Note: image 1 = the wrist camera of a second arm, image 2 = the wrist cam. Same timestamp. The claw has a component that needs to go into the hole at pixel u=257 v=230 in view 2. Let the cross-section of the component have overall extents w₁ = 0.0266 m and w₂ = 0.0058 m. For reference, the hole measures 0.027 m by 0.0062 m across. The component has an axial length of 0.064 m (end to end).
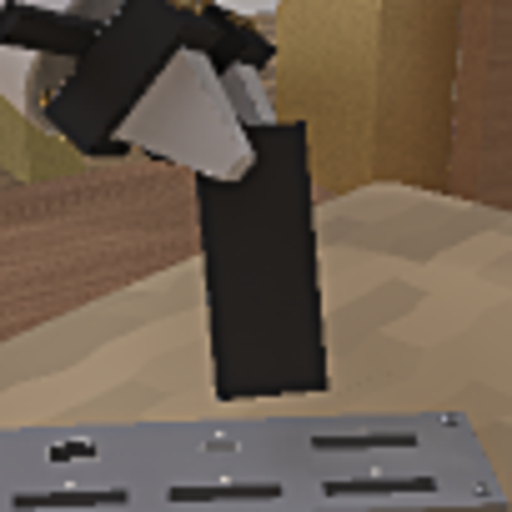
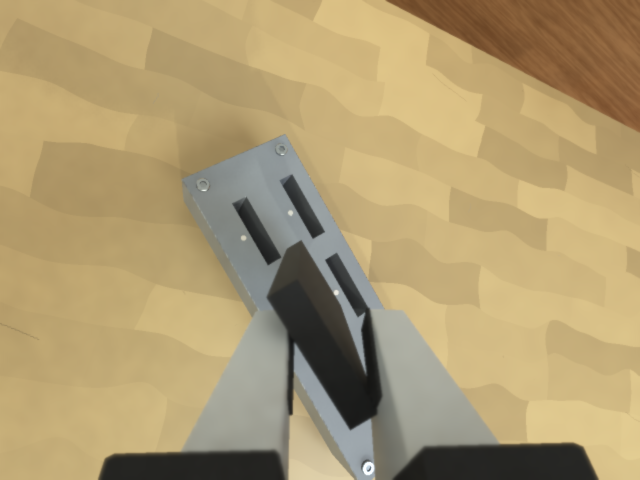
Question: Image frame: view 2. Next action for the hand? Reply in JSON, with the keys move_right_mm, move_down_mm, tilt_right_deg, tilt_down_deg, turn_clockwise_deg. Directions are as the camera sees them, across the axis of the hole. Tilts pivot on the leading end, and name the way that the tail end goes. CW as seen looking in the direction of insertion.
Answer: {"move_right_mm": -17.3, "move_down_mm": -18.1, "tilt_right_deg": 17, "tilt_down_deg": -15, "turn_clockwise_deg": 2}
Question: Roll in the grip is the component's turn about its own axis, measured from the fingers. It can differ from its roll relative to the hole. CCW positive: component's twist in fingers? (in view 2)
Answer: +31.1°
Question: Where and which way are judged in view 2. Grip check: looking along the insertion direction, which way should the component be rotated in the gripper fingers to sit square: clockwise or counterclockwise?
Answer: Clockwise
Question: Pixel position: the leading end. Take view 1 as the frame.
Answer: (271, 395)
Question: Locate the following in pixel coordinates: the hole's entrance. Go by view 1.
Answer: (365, 441)
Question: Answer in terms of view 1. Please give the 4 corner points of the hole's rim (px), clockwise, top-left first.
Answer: (310, 437), (415, 433), (420, 446), (314, 450)
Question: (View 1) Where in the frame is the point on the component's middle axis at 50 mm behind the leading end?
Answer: (253, 186)
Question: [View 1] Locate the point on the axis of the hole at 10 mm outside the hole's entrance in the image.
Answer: (367, 407)
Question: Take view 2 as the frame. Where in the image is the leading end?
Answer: (314, 277)
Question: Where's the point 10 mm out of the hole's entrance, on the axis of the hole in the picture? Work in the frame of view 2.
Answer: (261, 225)
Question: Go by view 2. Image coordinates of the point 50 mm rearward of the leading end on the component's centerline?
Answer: (320, 326)
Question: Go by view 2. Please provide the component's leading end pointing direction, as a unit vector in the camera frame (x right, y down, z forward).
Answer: [-0.04, -0.10, 0.99]
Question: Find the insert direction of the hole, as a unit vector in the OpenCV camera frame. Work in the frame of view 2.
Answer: [-0.34, 0.15, 0.93]
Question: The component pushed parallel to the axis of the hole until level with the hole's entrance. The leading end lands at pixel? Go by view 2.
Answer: (300, 279)
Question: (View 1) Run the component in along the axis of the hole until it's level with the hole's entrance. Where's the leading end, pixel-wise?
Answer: (270, 455)
